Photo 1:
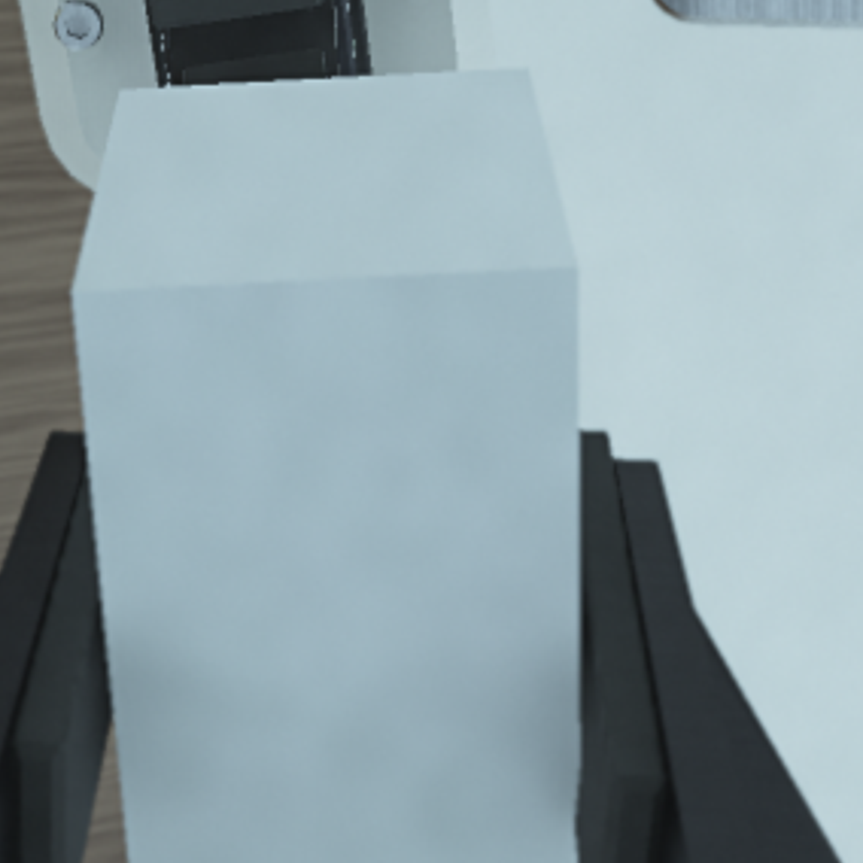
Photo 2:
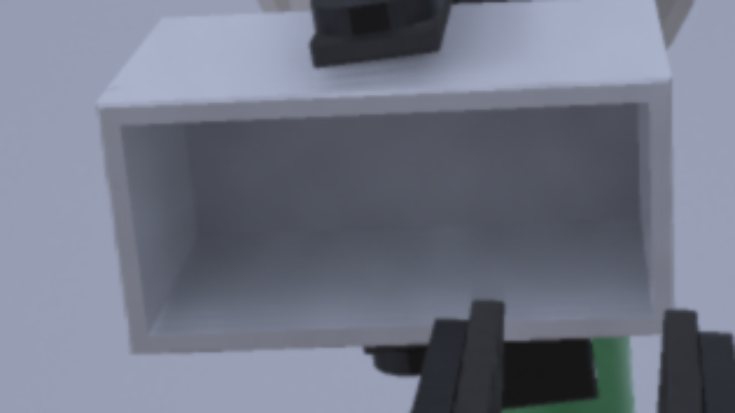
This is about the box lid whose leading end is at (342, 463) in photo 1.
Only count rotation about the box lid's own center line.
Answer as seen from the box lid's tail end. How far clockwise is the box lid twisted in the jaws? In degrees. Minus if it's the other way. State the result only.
-5.1
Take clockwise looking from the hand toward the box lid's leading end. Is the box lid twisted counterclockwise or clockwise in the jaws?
counterclockwise
